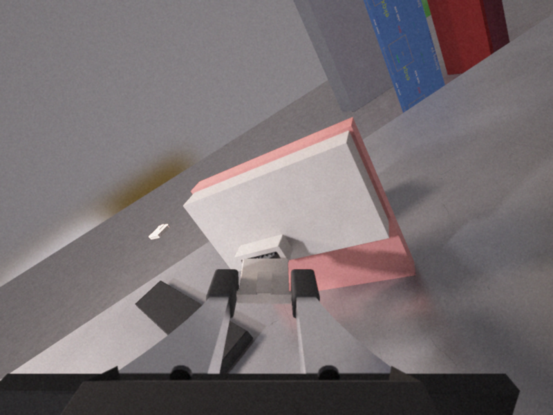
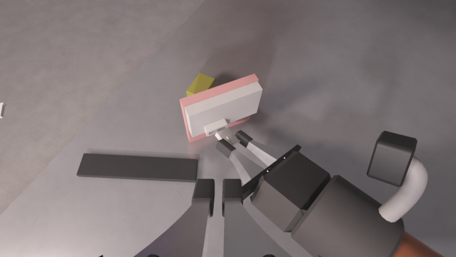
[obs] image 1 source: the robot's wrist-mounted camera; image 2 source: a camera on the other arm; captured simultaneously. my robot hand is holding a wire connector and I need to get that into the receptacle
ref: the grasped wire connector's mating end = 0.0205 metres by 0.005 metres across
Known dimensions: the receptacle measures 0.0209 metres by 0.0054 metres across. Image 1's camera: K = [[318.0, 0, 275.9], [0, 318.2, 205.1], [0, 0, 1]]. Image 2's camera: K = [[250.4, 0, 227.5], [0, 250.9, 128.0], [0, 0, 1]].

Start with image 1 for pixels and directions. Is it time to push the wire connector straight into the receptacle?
Not yet. Swing the wire connector's tail end 14 degrees to the left and 6 degrees away from the viewer, pivoting on its leading end. Turn it 29 degrees anticlockwise, as seen from its tail end. Move the wire connector 3 mm to the left and 3 mm away from the viewer. Then push it straight in.
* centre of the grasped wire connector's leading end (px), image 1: (265,262)
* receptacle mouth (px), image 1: (260,259)
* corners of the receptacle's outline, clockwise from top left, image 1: (240,260), (276,251), (282,259), (246,267)
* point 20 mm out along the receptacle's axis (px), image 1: (246,292)
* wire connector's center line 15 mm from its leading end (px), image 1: (264,287)
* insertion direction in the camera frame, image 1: [0.26, -0.56, 0.79]
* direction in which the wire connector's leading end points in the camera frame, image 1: [0.00, -0.55, 0.83]
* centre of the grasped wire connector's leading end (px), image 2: (221,131)
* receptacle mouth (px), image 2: (217,130)
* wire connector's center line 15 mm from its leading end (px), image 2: (229,141)
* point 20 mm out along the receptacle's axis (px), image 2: (224,145)
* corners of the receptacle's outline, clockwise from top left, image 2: (208,132), (225,126), (225,128), (209,134)
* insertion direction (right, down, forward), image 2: [-0.42, -0.80, 0.42]
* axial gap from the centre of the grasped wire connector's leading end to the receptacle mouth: 3 mm
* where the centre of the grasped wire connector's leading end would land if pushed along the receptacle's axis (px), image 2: (220,129)
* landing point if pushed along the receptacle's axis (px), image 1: (267,258)
